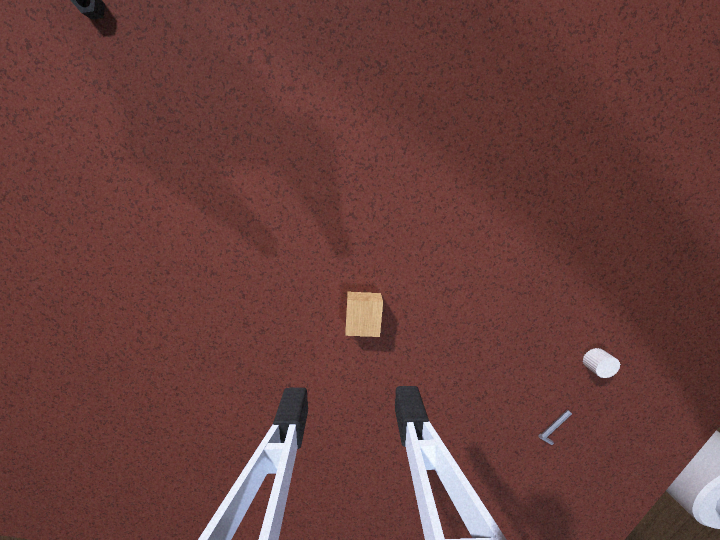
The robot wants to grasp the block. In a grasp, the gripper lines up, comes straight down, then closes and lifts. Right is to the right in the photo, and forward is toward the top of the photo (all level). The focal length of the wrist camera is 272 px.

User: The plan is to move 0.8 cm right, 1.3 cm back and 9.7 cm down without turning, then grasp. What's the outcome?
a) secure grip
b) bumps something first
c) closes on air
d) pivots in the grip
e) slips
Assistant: a
